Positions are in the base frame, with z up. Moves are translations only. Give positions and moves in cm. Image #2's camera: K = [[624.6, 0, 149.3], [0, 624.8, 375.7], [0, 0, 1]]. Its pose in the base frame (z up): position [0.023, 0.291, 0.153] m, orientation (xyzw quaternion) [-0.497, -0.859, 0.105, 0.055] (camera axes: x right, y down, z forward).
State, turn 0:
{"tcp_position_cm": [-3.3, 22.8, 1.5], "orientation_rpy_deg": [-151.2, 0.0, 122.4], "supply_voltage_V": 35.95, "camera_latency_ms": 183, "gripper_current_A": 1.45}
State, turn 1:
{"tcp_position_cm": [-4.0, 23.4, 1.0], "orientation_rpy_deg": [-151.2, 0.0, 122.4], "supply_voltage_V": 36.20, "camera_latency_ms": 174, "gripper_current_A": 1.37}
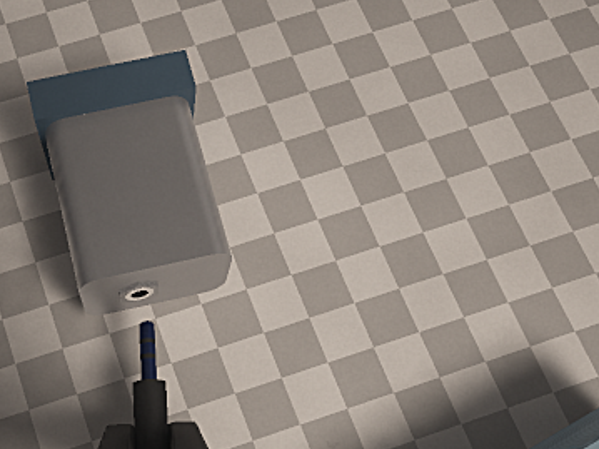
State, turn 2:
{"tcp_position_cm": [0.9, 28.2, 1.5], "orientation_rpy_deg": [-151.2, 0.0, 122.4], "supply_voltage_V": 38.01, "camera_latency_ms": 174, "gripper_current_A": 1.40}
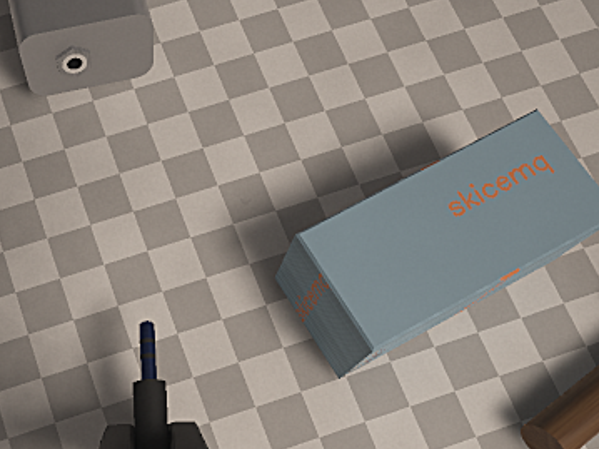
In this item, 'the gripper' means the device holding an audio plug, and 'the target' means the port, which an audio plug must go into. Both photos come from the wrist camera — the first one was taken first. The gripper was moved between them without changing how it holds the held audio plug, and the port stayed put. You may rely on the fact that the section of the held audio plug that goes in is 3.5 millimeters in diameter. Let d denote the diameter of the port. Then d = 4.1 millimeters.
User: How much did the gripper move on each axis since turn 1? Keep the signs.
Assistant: [4.9, 4.8, 0.5]
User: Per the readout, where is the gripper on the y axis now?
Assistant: 28.2 cm
